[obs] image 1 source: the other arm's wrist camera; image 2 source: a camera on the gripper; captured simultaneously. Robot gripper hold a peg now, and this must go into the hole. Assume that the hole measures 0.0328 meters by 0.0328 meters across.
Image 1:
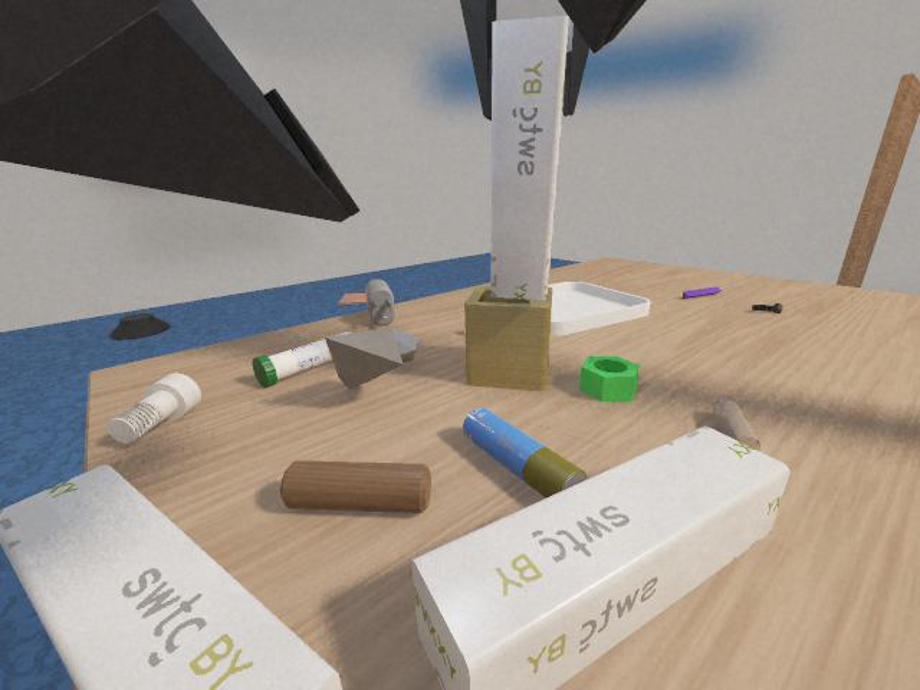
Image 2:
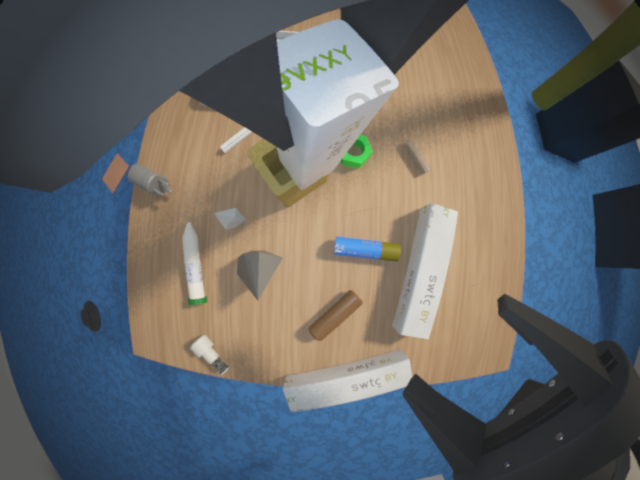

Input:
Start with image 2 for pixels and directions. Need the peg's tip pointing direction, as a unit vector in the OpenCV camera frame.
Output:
[-0.10, -0.08, 0.99]
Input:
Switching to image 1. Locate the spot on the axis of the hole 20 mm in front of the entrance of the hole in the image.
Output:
(506, 266)
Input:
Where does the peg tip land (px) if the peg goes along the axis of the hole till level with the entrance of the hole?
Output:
(520, 302)
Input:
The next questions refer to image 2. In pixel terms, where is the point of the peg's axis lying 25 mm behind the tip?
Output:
(308, 154)
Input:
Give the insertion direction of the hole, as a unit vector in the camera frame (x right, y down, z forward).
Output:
[0.02, 0.03, 1.00]
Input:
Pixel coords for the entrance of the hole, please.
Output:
(286, 160)
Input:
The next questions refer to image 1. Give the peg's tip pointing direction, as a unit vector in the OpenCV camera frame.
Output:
[0.03, 0.86, 0.51]
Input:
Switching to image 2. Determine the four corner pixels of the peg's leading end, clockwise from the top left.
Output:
(278, 157), (312, 136), (335, 169), (300, 191)
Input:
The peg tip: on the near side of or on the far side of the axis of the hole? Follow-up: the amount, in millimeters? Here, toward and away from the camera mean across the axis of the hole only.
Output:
11 mm to the near side
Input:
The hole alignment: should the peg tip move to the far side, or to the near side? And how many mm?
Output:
11 mm to the far side
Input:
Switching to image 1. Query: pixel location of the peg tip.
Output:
(520, 288)
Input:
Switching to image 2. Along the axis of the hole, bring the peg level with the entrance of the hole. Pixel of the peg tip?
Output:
(307, 167)
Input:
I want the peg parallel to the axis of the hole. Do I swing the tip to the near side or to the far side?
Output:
near side
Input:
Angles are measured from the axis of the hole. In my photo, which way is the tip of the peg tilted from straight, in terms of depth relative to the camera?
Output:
Away from the camera
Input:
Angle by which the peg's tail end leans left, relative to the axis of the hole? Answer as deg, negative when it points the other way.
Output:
-4
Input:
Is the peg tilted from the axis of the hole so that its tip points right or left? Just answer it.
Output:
left
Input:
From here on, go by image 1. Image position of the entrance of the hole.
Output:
(505, 296)
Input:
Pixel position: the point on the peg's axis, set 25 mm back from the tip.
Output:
(522, 248)
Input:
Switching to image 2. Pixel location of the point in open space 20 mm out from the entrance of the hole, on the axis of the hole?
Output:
(283, 151)
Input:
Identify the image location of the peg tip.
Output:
(306, 163)
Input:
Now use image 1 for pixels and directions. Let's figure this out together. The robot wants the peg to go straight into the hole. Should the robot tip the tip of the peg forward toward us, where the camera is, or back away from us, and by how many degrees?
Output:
Forward toward us, 9 degrees.
